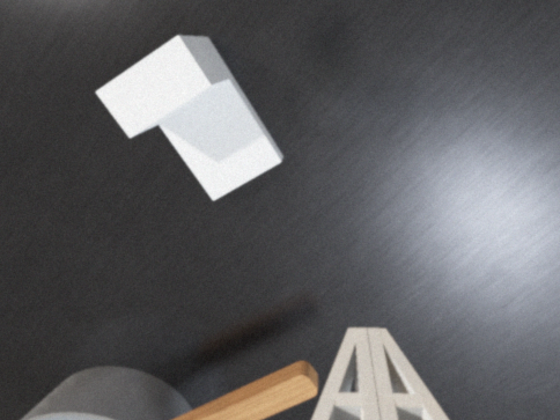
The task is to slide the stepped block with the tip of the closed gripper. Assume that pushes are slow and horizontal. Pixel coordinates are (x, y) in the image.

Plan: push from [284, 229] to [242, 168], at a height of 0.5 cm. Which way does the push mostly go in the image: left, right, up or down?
up

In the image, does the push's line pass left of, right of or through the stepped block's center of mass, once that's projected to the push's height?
Through it

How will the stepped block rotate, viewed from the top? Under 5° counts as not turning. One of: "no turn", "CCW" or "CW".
no turn
